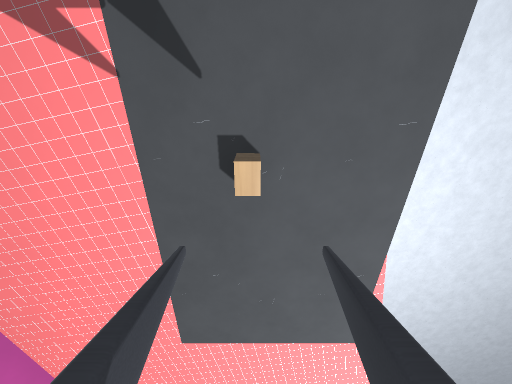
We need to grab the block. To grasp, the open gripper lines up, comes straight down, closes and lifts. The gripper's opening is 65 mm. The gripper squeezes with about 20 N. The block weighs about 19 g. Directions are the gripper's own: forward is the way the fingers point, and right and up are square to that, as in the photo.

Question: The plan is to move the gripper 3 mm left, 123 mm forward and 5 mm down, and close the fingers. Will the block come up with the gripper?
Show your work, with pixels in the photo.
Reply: Open fingertips: [221, 174] and [282, 174]
Their height above the table: 18 mm
Way in: clear.
The fingers overlap it by 16 mm from their tips.
Width at the pads: 25 mm
Once gripped, the pads press on it head-on.
Weight: about 19 g
Center of mass: [248, 173], 1 mm horizontally from the middle of where it's gripped
The pads can hold that.
Answer: Yes.

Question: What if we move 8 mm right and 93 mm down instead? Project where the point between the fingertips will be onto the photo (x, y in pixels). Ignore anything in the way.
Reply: [266, 360]

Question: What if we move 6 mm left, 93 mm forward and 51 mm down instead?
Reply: [248, 227]

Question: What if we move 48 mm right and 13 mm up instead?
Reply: [360, 225]

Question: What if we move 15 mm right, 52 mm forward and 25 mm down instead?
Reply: [274, 229]
